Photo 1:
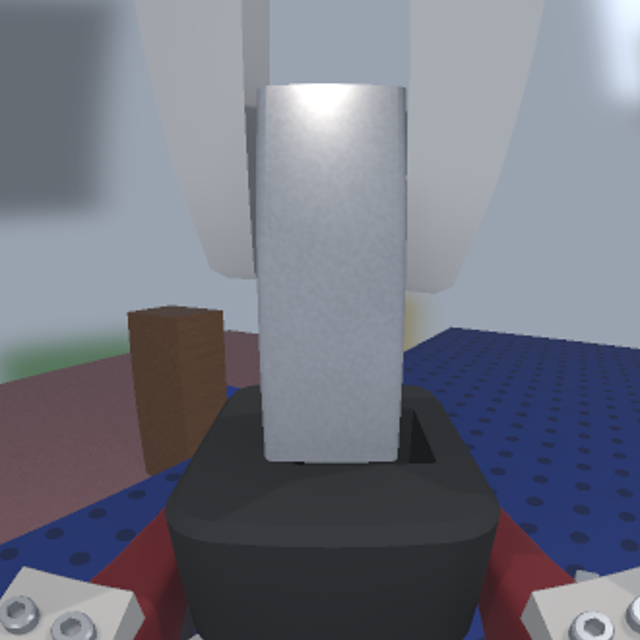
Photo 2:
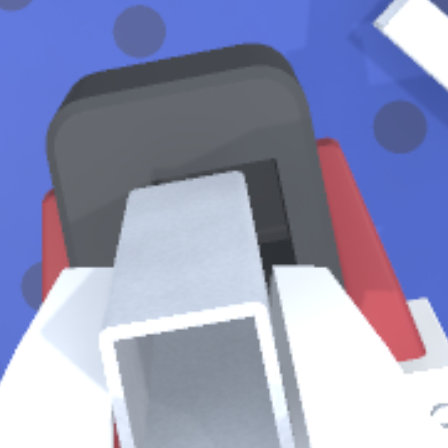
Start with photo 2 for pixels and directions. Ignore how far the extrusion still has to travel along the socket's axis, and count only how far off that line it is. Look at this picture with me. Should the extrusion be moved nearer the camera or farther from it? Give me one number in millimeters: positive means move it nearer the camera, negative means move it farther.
+1.0 mm

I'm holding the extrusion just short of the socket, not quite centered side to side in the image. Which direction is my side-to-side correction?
Rightward.

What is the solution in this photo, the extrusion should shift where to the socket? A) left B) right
B

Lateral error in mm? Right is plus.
-5.0 mm

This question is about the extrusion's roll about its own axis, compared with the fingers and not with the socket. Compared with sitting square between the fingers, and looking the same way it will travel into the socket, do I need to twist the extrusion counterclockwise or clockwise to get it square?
clockwise

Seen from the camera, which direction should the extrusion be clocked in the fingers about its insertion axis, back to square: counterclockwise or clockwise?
clockwise
